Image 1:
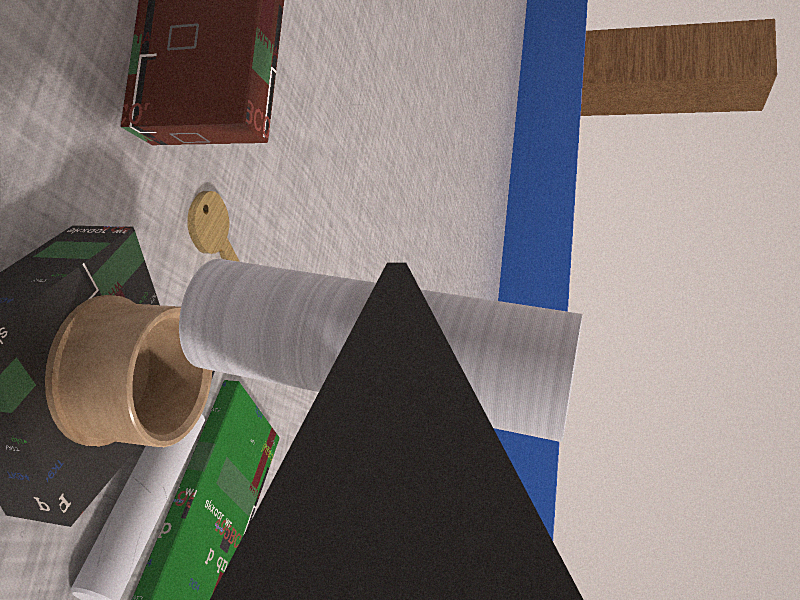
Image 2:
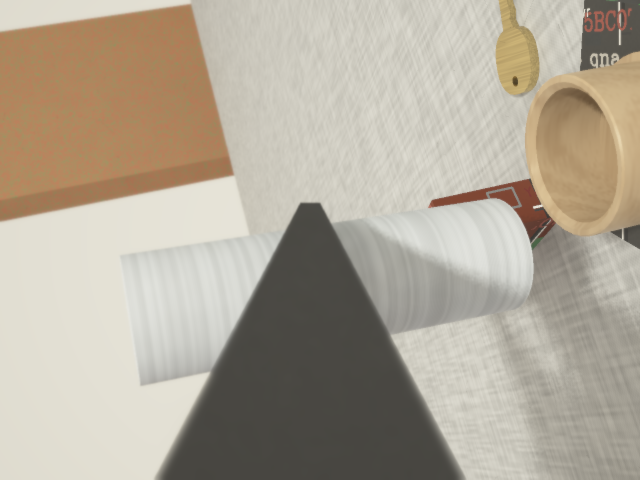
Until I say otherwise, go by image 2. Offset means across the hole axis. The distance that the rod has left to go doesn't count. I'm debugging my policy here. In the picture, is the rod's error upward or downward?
Downward

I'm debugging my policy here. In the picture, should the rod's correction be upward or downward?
Upward

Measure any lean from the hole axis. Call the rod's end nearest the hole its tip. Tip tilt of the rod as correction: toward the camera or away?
As correction, the tip should be tilted 5° toward the camera.

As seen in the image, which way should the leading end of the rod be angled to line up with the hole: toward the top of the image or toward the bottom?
top

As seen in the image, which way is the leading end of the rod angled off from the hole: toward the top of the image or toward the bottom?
bottom

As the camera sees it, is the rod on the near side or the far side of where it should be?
the far side

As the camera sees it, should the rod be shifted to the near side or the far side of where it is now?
the near side

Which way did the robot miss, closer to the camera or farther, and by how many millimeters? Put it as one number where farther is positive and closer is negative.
+10.0 mm
